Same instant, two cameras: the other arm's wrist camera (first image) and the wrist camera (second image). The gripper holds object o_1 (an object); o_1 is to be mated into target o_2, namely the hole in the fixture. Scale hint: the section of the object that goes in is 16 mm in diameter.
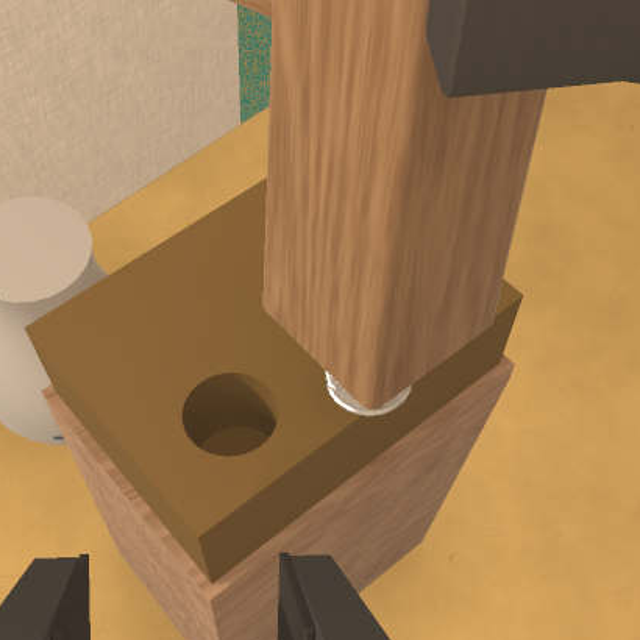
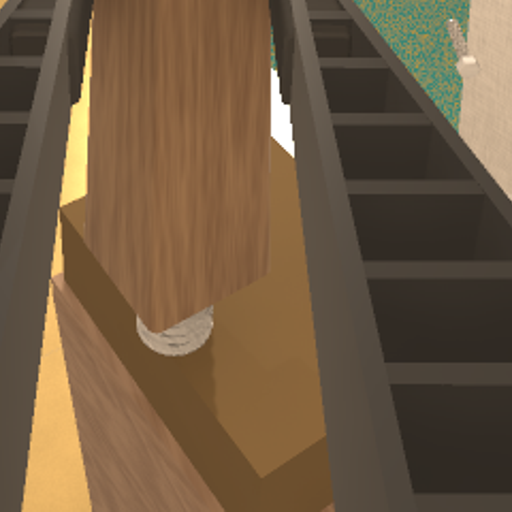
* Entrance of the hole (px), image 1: [230, 413]
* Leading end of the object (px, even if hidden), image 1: [367, 380]
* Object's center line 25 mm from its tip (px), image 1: [379, 293]
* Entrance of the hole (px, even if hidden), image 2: [158, 230]
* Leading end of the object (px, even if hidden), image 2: [174, 324]
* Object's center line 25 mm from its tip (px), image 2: [176, 236]
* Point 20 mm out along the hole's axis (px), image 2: [158, 163]
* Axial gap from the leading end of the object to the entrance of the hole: 0 mm
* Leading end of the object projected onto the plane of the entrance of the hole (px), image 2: [174, 325]
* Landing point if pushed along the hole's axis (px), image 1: [367, 381]
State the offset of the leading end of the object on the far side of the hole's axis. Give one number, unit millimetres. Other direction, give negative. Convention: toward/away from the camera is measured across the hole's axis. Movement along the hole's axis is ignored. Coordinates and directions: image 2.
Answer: -25
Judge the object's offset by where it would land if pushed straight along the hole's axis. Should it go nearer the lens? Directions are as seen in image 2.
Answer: No
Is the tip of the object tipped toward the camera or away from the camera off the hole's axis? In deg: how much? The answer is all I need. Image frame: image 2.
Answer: 1 degree away
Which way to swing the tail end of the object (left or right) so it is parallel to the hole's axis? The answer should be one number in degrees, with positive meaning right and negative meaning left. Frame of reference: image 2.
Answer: -1
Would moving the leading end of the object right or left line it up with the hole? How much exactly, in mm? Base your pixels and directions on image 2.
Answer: 3 mm left
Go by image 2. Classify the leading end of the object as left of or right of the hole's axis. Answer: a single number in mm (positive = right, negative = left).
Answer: 3
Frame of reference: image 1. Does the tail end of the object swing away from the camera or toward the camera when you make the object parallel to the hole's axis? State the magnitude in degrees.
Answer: 1 degree toward
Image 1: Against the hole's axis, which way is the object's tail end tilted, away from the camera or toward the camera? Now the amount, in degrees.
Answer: 1 degree away
